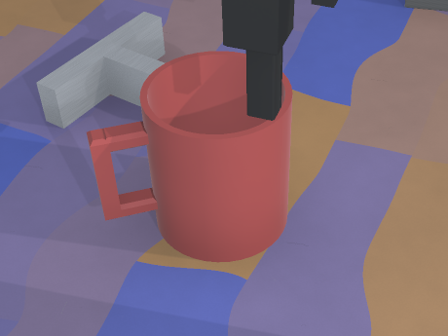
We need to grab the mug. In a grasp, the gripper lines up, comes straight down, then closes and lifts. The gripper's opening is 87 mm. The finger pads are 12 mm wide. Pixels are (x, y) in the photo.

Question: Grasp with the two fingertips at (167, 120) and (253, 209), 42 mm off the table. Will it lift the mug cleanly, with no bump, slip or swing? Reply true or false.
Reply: true
